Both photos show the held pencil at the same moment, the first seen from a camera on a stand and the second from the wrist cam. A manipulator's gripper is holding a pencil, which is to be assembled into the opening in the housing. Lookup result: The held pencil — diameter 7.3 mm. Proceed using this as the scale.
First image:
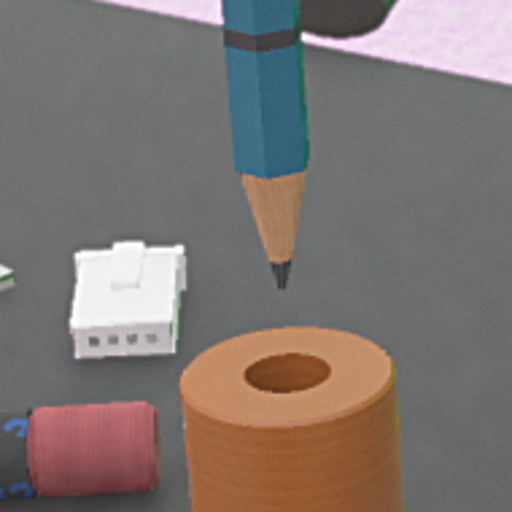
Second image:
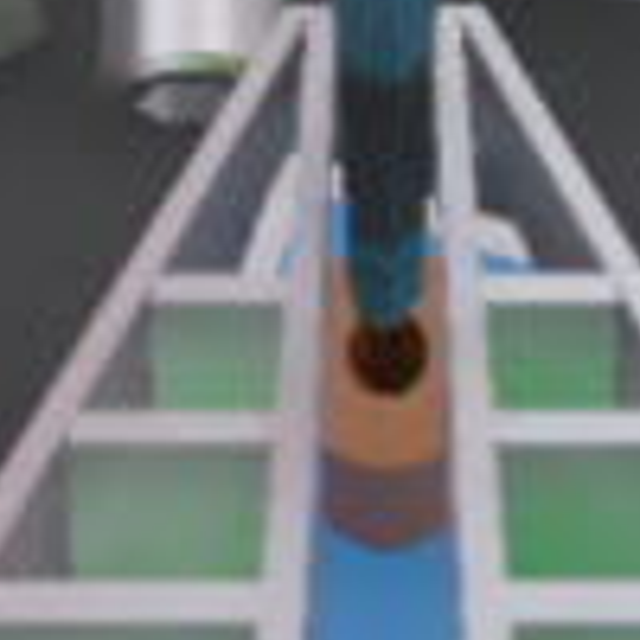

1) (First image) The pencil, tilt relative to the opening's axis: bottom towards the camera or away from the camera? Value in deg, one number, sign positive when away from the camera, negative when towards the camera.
0
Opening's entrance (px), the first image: (287, 373)
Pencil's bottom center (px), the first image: (282, 288)
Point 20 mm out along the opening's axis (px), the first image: (272, 176)
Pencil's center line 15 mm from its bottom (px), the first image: (270, 136)
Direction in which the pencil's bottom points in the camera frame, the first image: [0.03, 0.89, 0.46]
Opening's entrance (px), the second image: (387, 351)
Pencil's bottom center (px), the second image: (383, 325)
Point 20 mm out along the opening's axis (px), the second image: (387, 288)
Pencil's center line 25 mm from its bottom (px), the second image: (383, 237)
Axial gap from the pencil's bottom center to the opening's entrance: 9 mm
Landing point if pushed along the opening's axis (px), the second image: (383, 352)
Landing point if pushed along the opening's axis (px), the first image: (289, 374)
